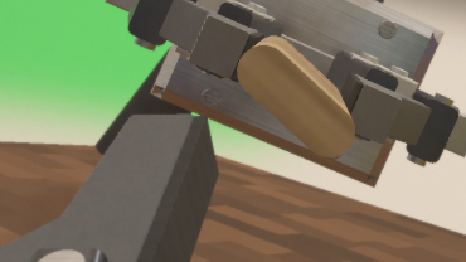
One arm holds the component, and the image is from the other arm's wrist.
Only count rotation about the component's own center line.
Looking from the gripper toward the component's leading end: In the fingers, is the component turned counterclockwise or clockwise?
Counterclockwise
